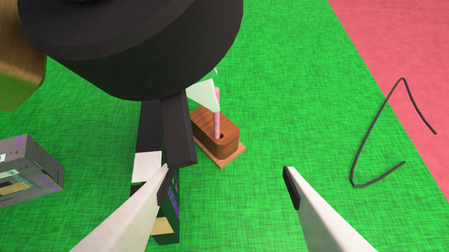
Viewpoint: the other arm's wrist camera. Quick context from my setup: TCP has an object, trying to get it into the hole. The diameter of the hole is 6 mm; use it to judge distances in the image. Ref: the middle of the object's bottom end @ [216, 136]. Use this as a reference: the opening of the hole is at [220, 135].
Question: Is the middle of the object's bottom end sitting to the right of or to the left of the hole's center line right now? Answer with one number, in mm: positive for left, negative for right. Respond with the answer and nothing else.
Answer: 3.4

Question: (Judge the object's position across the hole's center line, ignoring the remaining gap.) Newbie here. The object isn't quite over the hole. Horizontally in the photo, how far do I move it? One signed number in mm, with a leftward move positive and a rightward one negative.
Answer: -3.4 mm

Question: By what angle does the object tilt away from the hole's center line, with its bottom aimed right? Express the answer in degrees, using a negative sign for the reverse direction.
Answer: 0

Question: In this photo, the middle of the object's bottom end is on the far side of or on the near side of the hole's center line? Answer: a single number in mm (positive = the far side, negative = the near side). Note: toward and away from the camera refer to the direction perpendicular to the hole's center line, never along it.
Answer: -4.2

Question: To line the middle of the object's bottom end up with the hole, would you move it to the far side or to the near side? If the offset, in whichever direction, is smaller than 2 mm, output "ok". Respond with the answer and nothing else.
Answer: Far side
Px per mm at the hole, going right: 1.0
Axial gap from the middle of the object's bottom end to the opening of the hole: 4.1 mm
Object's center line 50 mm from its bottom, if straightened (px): [216, 99]
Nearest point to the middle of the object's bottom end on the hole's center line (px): [220, 133]
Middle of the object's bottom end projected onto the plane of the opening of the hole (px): [216, 139]
